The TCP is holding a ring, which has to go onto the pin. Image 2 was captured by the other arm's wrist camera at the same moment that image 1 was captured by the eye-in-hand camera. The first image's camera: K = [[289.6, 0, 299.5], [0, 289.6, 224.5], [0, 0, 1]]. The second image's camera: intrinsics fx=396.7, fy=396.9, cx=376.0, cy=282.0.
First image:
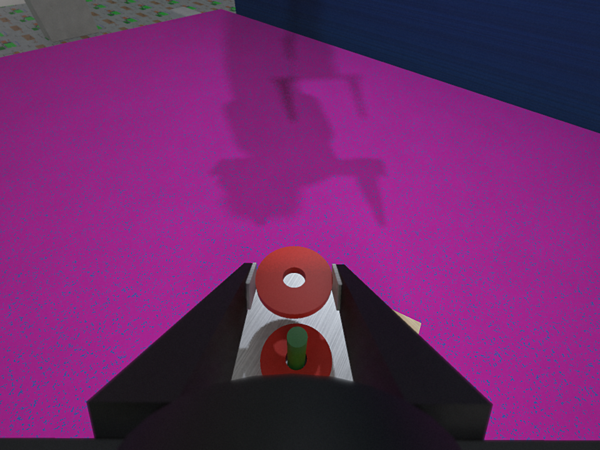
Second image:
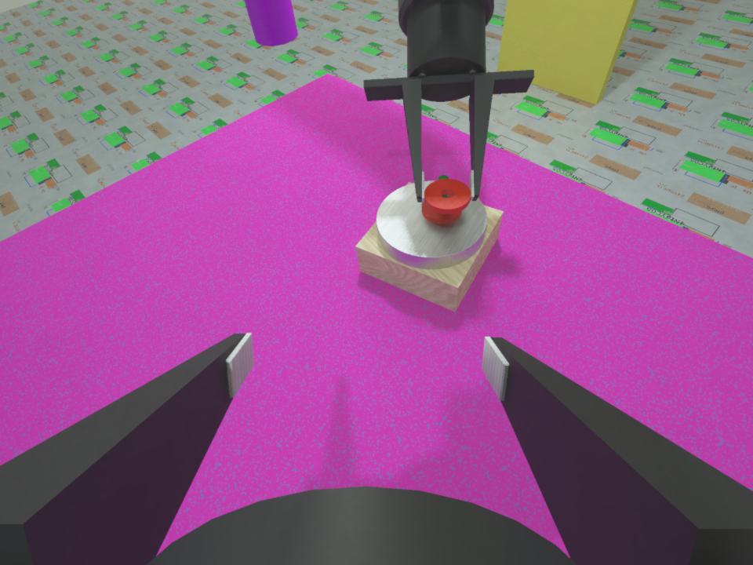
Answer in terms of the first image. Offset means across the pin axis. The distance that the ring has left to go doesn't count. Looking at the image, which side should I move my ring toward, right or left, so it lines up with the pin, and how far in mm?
Right, 1.9 mm
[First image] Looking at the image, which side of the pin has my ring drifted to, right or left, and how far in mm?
Left, 1.9 mm
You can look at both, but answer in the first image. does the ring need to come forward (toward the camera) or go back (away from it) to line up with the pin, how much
forward, 22.9 mm
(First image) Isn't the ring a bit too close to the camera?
No
